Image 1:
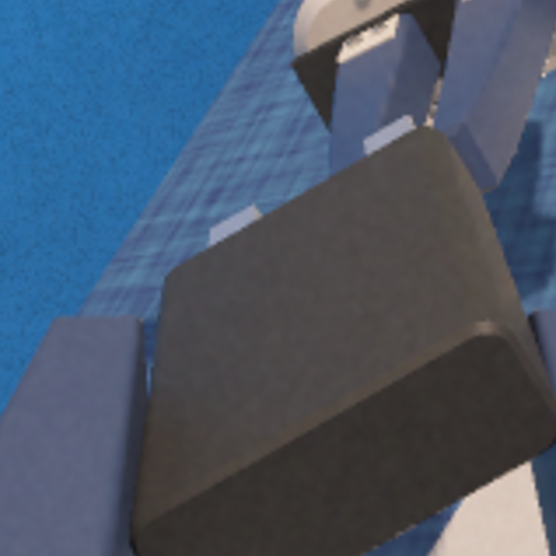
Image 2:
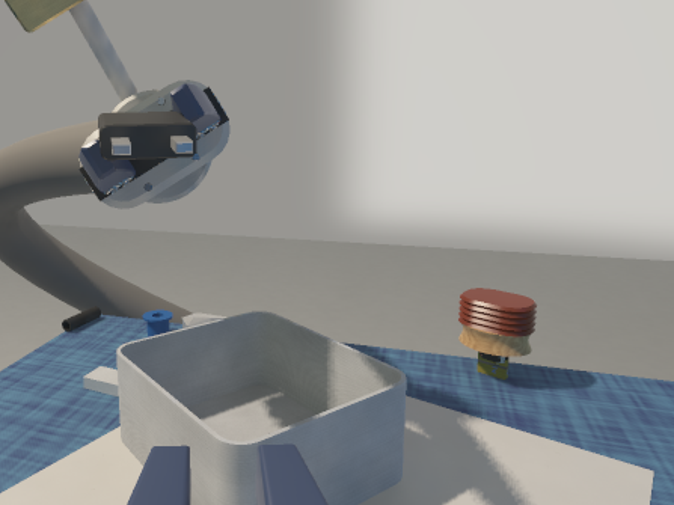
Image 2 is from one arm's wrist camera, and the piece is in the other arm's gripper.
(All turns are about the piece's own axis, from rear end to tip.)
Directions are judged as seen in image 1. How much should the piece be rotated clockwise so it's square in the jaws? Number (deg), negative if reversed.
31
